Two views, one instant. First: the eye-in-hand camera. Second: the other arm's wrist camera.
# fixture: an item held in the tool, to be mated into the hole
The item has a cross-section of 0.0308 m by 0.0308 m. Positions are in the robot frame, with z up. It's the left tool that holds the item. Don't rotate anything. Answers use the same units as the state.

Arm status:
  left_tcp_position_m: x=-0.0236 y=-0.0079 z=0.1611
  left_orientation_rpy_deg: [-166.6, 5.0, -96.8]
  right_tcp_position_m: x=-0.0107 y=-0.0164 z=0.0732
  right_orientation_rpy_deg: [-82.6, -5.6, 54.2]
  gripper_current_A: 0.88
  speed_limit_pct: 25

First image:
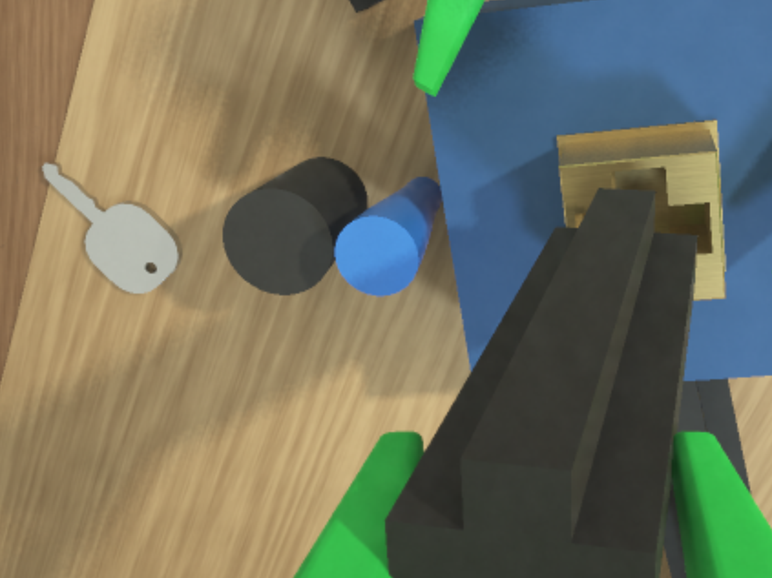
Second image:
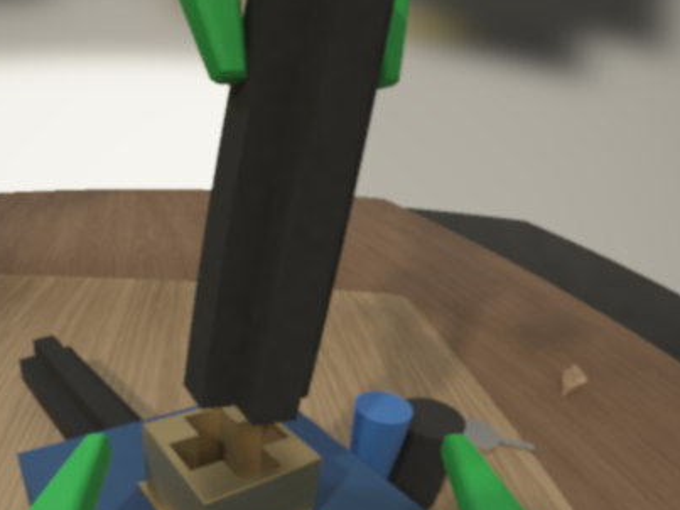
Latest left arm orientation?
[-166.6, 5.0, -96.8]
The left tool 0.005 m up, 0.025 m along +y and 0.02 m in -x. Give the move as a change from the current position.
x=-0.0200 y=0.0250 z=0.0050
